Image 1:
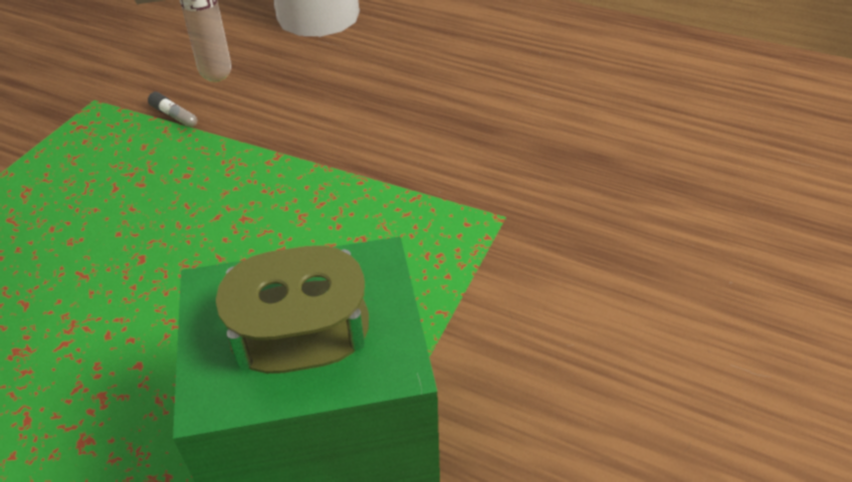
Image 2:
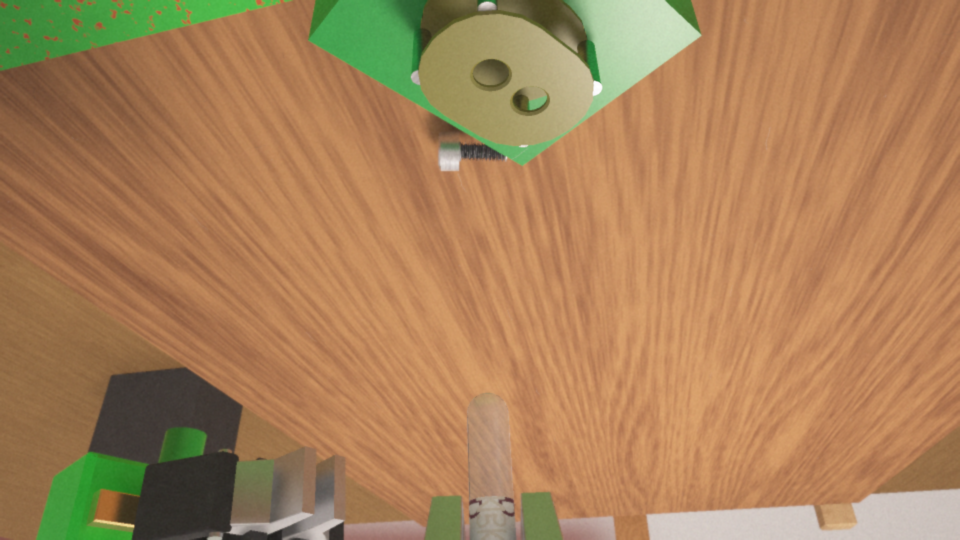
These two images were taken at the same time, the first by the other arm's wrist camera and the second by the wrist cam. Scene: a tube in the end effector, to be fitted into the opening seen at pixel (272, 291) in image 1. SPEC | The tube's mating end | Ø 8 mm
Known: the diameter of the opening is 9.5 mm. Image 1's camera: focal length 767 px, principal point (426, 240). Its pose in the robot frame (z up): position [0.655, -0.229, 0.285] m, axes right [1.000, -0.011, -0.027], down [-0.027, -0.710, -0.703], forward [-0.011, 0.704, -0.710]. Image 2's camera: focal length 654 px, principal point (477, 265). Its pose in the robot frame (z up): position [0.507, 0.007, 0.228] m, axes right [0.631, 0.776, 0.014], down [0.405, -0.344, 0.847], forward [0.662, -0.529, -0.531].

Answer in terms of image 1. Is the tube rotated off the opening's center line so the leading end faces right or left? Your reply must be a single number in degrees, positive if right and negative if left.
-0.9
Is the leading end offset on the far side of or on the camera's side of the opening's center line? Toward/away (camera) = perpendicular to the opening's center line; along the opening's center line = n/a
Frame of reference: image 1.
Camera's side
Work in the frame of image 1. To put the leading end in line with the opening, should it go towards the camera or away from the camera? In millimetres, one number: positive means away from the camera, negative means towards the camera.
5
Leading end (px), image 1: (217, 78)
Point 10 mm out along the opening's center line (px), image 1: (266, 270)
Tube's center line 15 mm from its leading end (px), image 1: (204, 23)
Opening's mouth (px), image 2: (491, 75)
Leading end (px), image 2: (486, 394)
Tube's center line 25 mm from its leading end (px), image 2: (492, 530)
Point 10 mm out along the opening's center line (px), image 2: (492, 103)
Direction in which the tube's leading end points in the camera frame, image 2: [-0.03, -0.85, 0.53]
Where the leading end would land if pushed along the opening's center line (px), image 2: (479, 88)
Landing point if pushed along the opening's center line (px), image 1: (275, 302)
